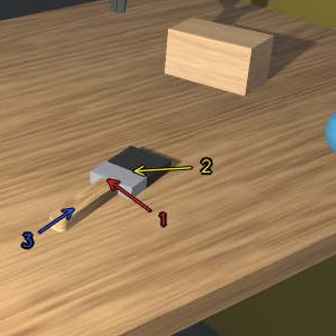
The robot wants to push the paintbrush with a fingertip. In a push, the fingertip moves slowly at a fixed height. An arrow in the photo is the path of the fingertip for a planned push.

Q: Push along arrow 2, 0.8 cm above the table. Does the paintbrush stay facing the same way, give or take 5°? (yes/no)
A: no
